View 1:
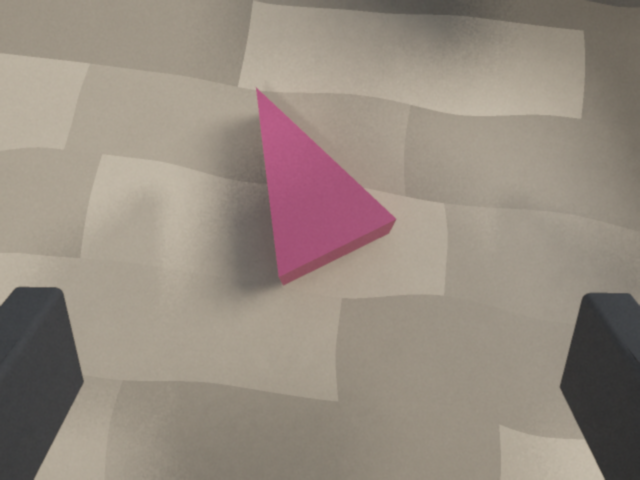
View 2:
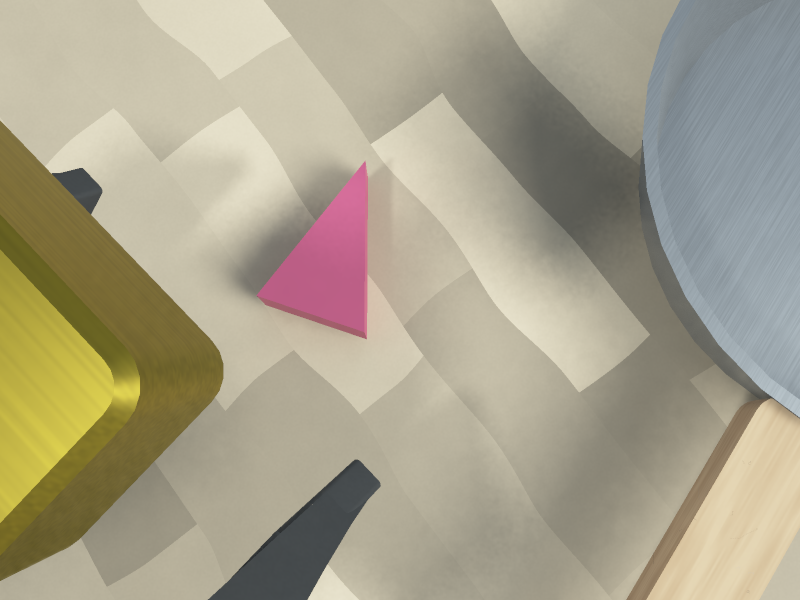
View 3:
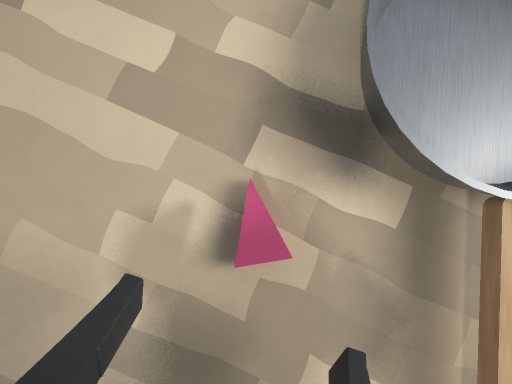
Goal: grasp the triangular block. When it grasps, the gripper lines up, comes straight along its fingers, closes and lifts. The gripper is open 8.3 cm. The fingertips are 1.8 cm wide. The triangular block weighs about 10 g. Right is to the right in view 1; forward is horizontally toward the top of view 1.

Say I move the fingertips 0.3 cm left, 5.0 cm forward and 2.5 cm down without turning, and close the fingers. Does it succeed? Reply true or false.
false

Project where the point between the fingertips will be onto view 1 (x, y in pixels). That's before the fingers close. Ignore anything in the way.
(306, 119)

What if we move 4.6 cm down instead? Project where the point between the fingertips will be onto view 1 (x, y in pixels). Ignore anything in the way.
(321, 347)
